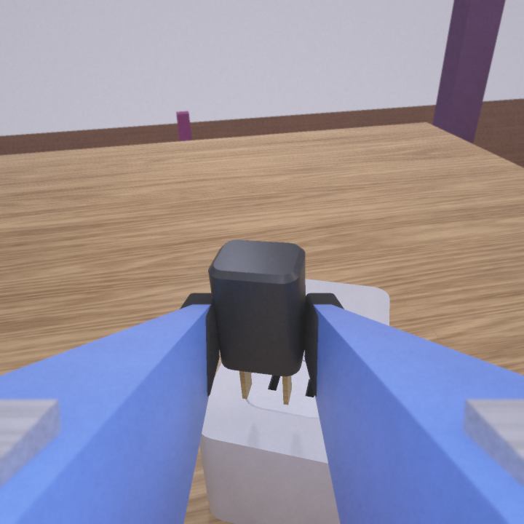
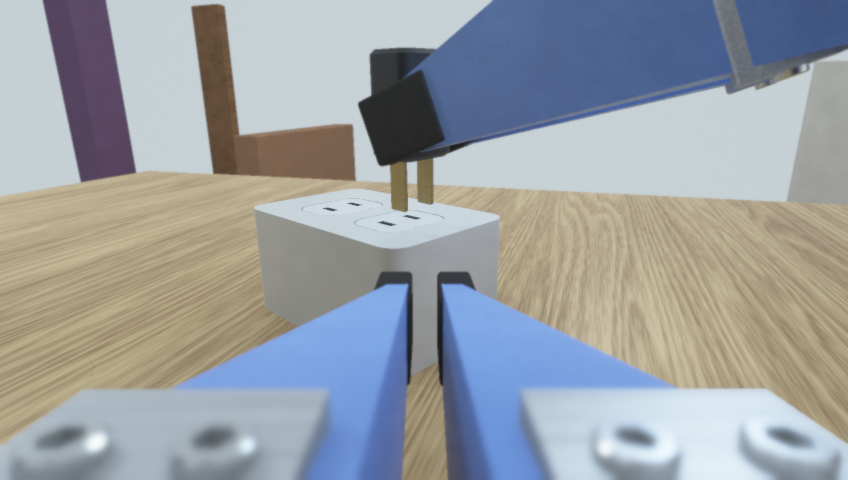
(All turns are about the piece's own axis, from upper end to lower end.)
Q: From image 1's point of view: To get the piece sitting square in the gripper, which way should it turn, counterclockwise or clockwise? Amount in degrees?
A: 12.6 deg counterclockwise
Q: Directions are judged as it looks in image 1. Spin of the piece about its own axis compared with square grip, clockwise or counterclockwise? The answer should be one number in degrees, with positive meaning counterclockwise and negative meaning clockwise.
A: -12.6
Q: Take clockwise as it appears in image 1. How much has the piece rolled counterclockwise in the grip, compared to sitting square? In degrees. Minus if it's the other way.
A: -12.6
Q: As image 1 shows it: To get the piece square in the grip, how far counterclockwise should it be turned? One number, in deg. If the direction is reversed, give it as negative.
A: 12.6
